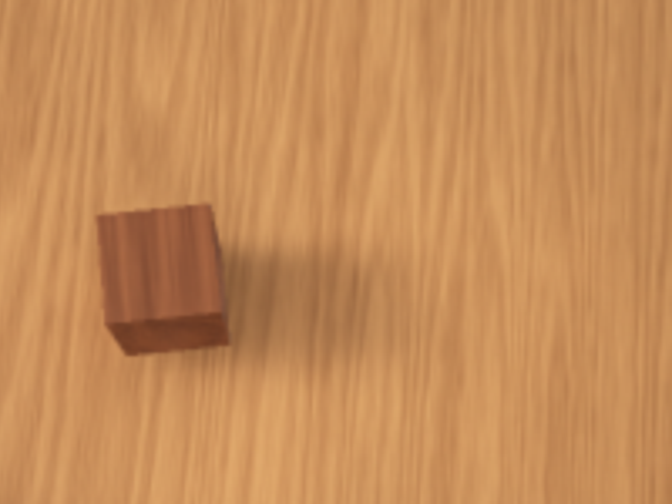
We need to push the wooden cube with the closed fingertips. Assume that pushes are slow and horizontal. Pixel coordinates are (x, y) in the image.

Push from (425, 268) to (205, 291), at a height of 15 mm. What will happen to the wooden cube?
It slides, and turns clockwise by about 25° (seen from above).
